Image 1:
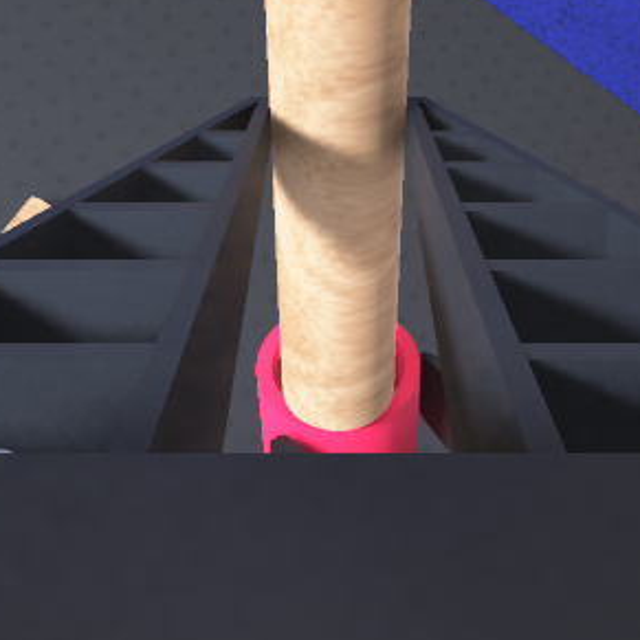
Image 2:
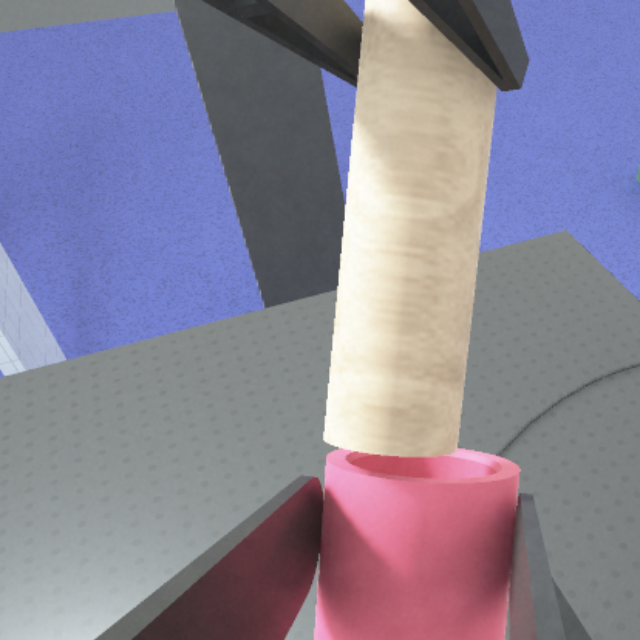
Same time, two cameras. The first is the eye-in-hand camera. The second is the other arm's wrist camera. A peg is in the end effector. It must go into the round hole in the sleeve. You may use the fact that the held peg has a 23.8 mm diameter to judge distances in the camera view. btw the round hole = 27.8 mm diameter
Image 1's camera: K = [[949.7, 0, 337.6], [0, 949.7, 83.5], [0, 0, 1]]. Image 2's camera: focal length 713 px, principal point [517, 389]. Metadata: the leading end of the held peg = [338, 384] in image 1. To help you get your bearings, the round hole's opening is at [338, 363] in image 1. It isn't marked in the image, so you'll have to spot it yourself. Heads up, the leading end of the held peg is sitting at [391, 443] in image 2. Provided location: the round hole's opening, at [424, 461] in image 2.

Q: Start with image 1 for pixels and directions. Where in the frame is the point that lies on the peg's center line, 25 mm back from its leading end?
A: [338, 298]
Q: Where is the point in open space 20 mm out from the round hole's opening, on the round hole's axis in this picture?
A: [336, 298]
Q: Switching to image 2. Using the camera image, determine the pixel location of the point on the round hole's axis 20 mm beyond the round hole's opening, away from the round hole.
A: [433, 357]
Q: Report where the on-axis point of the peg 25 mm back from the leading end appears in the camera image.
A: [405, 304]
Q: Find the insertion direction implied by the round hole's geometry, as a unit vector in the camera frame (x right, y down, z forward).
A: [-0.09, 0.99, 0.08]
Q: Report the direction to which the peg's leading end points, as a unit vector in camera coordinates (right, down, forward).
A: [-0.12, 0.99, 0.08]
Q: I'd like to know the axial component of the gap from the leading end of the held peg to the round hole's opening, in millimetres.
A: 4.4
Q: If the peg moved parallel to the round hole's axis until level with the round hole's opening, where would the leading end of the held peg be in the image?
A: [389, 467]
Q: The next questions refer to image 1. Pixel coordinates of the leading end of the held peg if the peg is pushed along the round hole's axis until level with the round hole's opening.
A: [338, 398]
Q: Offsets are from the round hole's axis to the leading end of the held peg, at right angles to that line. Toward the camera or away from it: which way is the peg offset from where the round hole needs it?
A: Toward
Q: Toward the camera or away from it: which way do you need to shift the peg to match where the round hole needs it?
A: Away
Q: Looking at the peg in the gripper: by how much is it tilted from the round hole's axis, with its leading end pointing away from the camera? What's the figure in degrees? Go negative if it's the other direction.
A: -1
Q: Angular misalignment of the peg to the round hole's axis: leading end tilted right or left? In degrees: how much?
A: 1° left
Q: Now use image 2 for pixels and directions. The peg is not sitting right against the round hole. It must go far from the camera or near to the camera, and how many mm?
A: Far from the camera, by 7.4 mm.
